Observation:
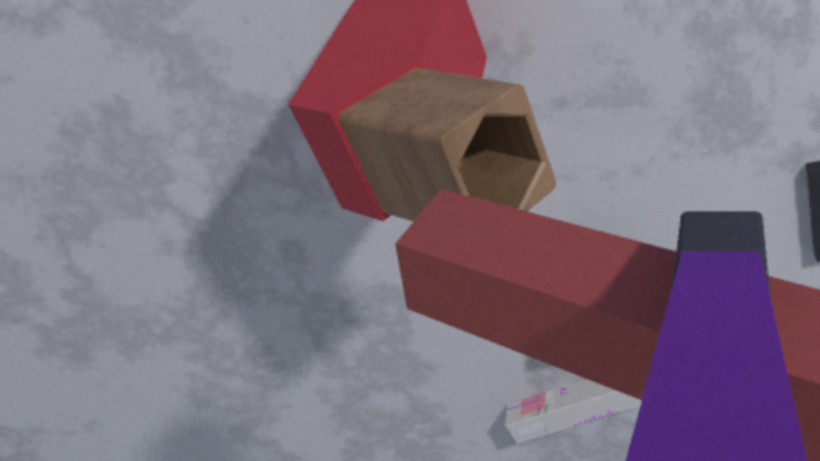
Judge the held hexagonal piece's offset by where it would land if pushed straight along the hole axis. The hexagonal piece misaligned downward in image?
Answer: Yes

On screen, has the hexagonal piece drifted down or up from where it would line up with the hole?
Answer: Down

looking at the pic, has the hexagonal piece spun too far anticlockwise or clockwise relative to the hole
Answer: clockwise

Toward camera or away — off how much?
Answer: 45.7 mm toward the camera.
